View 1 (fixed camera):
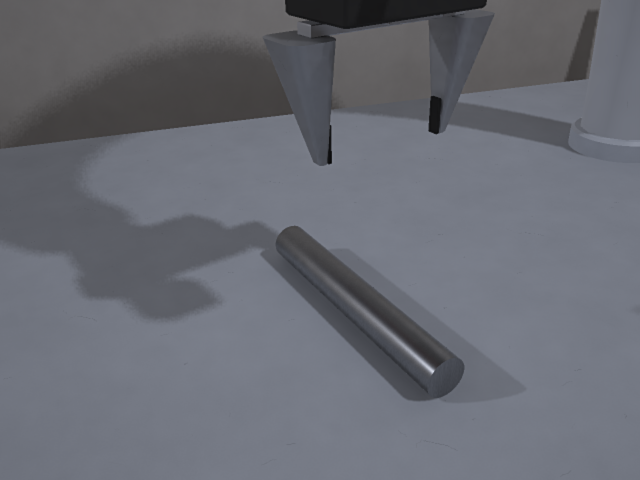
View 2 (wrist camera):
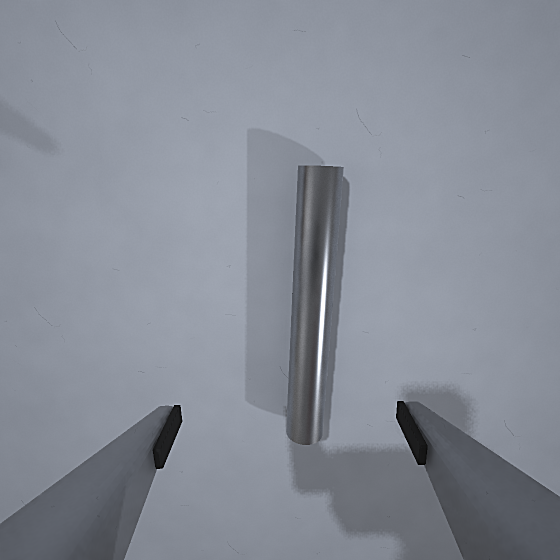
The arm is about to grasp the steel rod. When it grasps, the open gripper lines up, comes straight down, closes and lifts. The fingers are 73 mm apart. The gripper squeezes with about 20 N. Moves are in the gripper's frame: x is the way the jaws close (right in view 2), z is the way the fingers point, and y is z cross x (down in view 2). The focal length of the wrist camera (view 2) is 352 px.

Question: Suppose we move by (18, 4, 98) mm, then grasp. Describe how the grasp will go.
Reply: It's held firmly, and lifts cleanly.

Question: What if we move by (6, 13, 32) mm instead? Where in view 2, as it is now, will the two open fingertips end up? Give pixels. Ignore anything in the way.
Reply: (217, 391) and (385, 388)

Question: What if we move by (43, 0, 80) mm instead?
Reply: (298, 319) and (429, 316)

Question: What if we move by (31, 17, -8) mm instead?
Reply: (274, 470) and (496, 467)

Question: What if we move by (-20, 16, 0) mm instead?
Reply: (131, 452) and (337, 449)

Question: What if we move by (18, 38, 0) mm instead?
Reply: (241, 499) and (439, 496)

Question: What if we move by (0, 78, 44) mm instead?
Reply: (220, 485) and (359, 483)
